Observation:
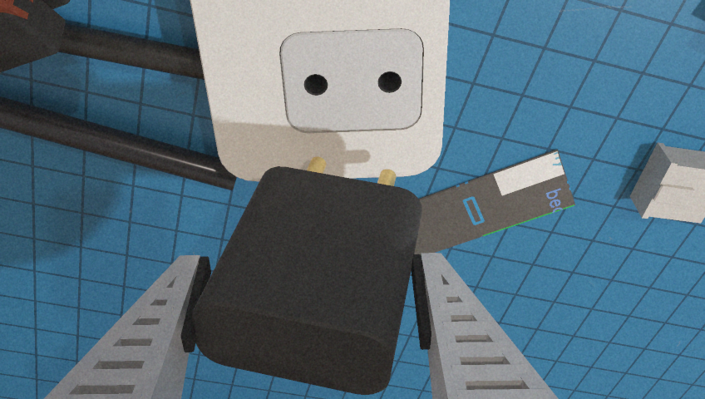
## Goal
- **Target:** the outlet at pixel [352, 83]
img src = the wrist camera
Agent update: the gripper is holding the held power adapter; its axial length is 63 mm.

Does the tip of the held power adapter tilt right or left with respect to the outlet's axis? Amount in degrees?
12 degrees right
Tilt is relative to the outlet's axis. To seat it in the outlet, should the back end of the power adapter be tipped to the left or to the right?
right
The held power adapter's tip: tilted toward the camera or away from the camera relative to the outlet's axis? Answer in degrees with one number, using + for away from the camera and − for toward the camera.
-1
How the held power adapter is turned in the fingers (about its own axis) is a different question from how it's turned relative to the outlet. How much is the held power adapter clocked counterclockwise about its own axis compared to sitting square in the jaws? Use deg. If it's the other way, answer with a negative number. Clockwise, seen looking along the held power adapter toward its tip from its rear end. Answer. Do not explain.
-4
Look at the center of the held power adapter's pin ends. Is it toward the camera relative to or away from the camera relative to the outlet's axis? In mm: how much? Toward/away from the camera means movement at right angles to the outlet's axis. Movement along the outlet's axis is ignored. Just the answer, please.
21.4 mm away
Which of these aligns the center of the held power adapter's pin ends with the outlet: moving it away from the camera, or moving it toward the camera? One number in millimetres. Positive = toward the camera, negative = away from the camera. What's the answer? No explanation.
+21.4
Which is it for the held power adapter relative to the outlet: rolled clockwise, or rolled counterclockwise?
clockwise
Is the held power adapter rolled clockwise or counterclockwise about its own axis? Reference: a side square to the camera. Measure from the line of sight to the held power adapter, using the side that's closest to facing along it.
counterclockwise
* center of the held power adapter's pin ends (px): (353, 168)
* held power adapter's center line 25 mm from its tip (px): (332, 228)
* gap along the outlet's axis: 7.4 mm
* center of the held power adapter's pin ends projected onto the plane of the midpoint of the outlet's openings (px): (353, 153)
